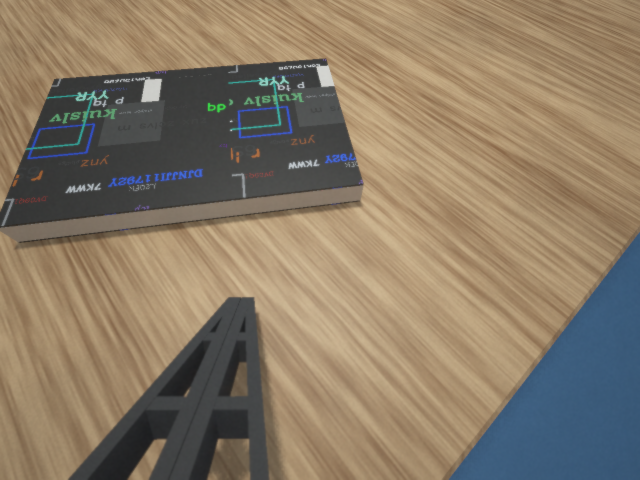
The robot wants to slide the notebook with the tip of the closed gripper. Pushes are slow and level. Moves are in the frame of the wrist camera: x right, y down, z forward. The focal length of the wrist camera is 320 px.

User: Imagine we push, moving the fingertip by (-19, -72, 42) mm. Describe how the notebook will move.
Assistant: It slides, and turns counterclockwise by about 10° (seen from above).

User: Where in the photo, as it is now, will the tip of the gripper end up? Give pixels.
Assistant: (224, 136)

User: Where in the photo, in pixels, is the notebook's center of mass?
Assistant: (197, 136)

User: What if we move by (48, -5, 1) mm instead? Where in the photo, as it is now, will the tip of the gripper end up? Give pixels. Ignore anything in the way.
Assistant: (379, 290)

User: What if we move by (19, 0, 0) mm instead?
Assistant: (297, 305)
